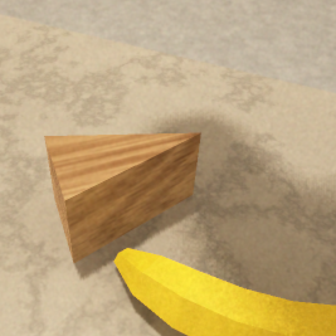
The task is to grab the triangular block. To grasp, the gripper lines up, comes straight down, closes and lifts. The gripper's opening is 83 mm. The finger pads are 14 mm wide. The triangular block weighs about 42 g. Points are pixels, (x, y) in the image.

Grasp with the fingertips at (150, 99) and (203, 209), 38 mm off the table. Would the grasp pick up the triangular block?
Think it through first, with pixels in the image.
Way in: clear.
The fingers overlap it by 6 mm from their tips.
Width at the pads: 12 mm
Once gripped, the pads press on it about 15° from head-on.
Weight: about 42 g
Center of mass: (107, 187), 34 mm horizontally from the middle of where it's gripped
The pads can hold that.
Answer: Yes
